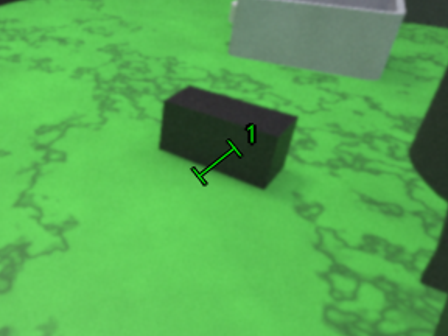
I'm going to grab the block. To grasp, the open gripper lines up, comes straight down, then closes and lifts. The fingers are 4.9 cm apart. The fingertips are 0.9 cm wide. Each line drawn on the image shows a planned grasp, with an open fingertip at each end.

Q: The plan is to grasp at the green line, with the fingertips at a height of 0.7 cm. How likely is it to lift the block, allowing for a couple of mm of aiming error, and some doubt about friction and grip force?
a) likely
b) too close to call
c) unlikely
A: c
